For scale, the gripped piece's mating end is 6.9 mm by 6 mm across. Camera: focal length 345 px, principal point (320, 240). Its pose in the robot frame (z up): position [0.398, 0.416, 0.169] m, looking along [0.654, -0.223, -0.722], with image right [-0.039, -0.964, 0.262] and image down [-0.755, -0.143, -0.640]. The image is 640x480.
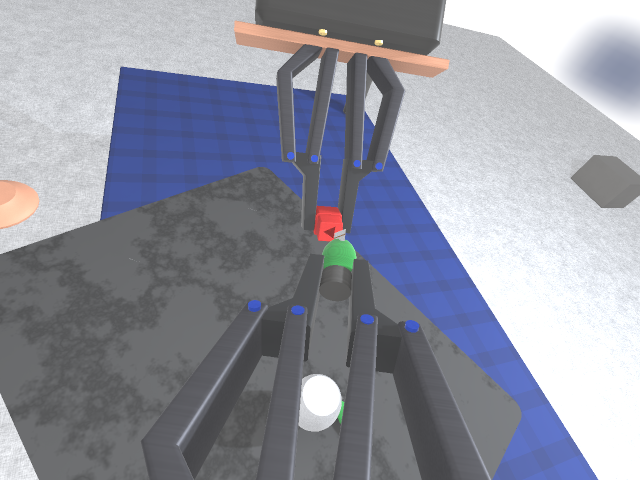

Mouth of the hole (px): (330, 232)
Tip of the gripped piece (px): (341, 233)
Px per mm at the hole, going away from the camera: 1.4
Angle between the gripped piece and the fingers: 0°
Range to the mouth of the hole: 22.1 cm
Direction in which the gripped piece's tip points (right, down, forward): [0.11, -0.44, 0.89]
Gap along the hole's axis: 23.1 mm
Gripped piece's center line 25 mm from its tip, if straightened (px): (351, 256)
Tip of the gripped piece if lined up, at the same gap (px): (336, 250)
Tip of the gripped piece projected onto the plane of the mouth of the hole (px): (334, 217)
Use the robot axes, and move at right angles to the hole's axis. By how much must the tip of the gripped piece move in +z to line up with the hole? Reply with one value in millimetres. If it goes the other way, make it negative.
-10.2
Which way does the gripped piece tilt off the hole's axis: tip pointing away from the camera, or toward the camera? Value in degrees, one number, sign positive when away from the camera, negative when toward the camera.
7
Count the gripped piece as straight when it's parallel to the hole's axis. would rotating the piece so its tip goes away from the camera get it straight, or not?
no
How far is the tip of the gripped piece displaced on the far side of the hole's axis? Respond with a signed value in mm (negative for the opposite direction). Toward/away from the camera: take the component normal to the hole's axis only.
-9.2
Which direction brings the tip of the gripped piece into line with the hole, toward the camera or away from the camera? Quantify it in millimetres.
Away, 9.2 mm
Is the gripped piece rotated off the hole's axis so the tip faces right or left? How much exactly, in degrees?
Right, 12°
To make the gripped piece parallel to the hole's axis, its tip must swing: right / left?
Left
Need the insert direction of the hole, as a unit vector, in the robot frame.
[0.93, 0.00, -0.37]
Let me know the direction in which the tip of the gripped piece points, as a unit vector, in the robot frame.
[0.91, -0.24, -0.34]
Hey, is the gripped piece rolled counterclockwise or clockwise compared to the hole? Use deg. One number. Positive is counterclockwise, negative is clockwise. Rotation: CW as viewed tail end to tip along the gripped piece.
3
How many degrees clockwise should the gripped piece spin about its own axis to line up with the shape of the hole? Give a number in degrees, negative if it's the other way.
3
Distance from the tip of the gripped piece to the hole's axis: 11.0 mm
